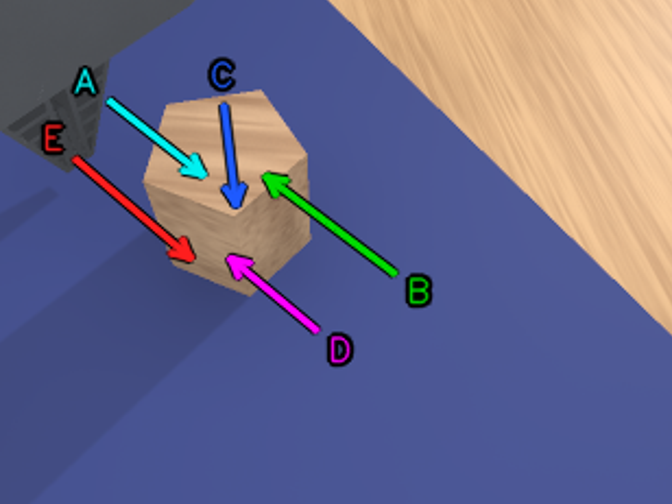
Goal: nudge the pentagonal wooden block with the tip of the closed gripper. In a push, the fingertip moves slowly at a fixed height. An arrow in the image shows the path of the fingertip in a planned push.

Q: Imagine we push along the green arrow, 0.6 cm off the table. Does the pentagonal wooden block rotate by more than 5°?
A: Yes.
